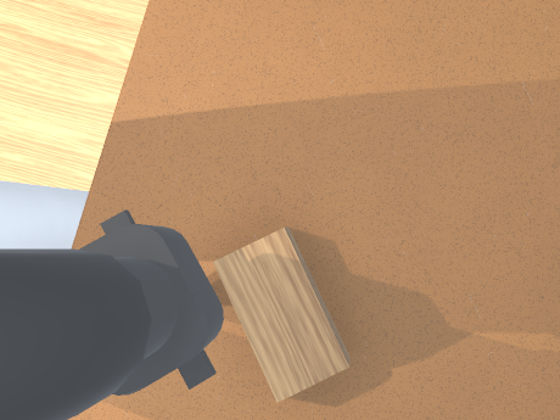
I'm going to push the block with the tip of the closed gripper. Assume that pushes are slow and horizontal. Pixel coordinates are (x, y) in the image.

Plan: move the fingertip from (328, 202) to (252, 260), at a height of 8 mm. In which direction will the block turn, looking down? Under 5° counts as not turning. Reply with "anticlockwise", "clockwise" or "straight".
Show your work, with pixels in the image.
In the image, it goes mostly left.
The center of mass is at (283, 310).
The push's line passes above the center of mass.
Pushing left, above the center of mass, turns it counterclockwise.
Answer: anticlockwise
